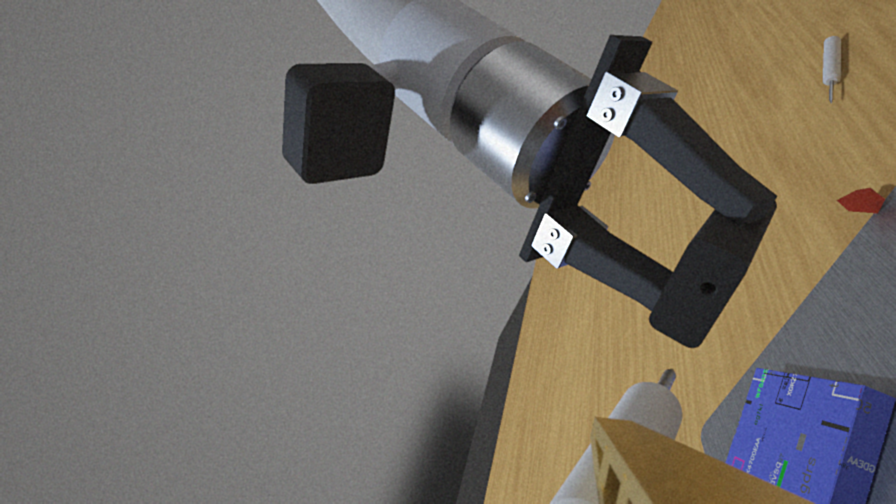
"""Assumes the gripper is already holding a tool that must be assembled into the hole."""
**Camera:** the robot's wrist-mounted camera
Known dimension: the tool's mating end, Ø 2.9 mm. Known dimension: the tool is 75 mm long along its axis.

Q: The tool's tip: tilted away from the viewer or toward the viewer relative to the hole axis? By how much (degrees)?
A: 16° away

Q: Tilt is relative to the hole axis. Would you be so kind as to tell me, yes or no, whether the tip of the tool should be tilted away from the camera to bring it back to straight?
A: No

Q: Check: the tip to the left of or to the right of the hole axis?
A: right

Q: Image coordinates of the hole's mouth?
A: (708, 289)

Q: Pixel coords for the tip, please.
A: (672, 369)

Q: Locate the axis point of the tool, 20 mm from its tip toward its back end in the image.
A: (657, 398)

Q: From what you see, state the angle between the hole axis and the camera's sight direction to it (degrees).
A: 27

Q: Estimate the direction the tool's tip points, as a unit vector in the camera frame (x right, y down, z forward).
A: [0.49, -0.11, 0.87]

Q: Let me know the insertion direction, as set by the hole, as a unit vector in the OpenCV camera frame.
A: [0.57, -0.34, 0.75]

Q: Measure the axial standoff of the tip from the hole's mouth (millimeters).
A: 45

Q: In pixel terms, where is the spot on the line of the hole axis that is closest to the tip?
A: (666, 364)

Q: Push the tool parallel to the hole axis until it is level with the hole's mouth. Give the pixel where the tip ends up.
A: (714, 292)
